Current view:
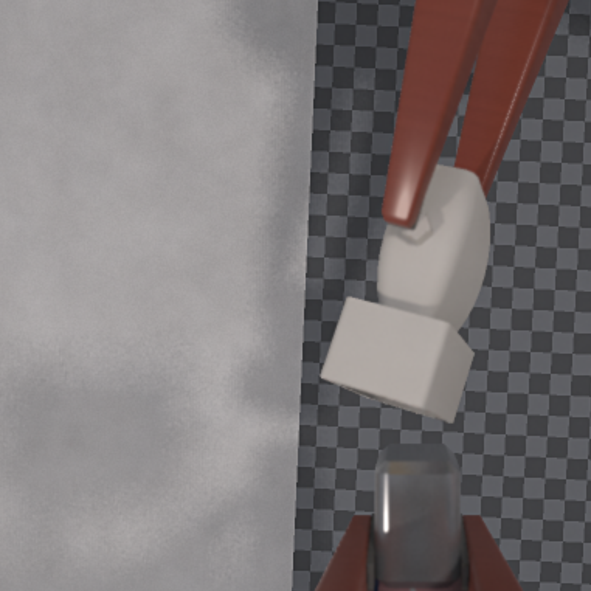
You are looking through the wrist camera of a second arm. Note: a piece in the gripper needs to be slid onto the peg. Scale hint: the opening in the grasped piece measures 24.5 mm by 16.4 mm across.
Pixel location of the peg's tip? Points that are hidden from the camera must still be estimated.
[417, 451]

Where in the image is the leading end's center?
[390, 402]

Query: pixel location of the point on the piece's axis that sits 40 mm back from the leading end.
[448, 223]

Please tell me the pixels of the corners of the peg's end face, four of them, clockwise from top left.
[388, 443], [444, 443], [450, 461], [385, 461]

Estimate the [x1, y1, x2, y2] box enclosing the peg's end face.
[385, 443, 450, 461]

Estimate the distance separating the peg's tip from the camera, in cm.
13.6 cm

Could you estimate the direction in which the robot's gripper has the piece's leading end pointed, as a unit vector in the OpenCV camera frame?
[-0.30, 0.94, -0.14]

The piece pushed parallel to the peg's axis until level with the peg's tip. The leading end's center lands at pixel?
[390, 449]

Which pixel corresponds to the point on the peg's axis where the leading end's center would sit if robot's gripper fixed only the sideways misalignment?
[417, 403]

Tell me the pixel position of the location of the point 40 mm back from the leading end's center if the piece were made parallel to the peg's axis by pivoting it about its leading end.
[390, 207]

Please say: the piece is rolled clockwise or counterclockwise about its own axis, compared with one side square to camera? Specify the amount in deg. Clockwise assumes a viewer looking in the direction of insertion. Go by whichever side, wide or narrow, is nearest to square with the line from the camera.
Clockwise, 18 degrees

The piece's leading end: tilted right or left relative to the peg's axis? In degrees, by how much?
Left, 18 degrees

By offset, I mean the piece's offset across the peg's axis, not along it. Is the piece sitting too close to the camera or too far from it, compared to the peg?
Too far

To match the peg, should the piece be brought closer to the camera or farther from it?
Closer

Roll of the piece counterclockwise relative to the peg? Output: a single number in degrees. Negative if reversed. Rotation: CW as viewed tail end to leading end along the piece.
-17

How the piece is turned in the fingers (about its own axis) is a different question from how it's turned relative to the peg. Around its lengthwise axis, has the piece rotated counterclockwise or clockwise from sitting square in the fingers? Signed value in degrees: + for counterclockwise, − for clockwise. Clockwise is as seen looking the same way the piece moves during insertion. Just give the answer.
-1

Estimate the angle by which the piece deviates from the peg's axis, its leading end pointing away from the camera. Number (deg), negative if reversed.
-9

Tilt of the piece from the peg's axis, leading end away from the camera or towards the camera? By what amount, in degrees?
Towards, 9 degrees
